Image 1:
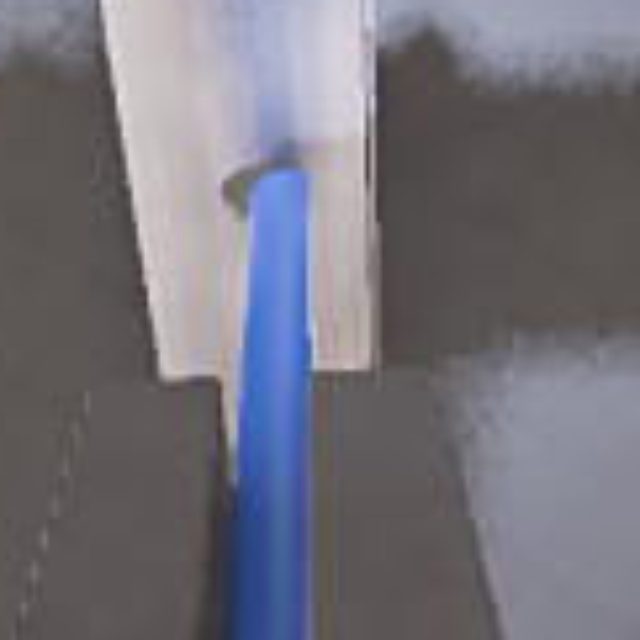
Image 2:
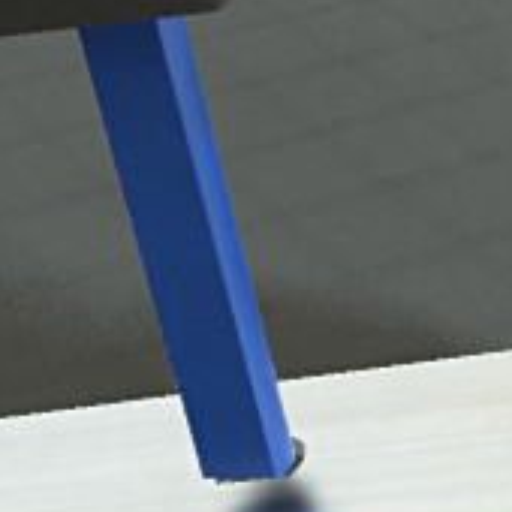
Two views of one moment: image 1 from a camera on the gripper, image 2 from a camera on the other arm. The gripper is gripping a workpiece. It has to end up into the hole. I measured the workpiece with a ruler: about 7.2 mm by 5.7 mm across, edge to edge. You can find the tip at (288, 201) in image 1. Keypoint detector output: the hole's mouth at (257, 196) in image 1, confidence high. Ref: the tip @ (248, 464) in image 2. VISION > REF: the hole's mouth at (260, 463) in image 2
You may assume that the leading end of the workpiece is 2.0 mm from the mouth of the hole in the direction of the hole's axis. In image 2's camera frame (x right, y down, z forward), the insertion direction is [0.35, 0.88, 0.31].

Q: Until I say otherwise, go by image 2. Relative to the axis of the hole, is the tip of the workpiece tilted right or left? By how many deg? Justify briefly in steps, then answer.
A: Tip at (248, 464)
30 mm back along its center line: (150, 98)
If it were straight, that would be at (102, 110)
The difference has a component of 48.9 px right
At about 14.4 px/mm, that's 48.9 / 14.4 = 3.4 mm
Its rear end leans asin(3.4 / 30) = 7° that way, so its tip points left
Answer: Left, 7 deg
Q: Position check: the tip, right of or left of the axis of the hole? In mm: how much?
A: Left, 0.8 mm
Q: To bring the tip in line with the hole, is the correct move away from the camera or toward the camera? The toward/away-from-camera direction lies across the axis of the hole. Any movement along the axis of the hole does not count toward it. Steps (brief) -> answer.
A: Image 2: tip at (248, 464), hole at (260, 463)
Image 1: tip at (288, 201), hole at (257, 196)
Let g be the gap along the axis, d the offset away from image 2's camera, and s the offset to the right in image 2
s ≈ -0.8 mm
In image 2 it looks 0.3 mm out along the axis: 0.87 g + 0.49 d = 0.3
In image 1 it looks 2.9 mm across the axis (right is positive): -0.83 d - 0.56 s = 2.9
Solving: g = 2.0 mm, d = -3.0 mm
Answer: Away
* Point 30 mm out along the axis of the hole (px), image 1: (261, 433)
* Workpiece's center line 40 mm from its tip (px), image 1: (284, 506)
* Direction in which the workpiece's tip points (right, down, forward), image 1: [-0.03, -0.52, 0.85]
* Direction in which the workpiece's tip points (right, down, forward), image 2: [0.24, 0.91, 0.34]
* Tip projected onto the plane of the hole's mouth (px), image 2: (257, 486)
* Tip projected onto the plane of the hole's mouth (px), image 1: (288, 188)
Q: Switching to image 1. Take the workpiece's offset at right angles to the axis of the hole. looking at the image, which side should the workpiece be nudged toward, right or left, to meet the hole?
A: left
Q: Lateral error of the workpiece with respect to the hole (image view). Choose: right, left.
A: Right
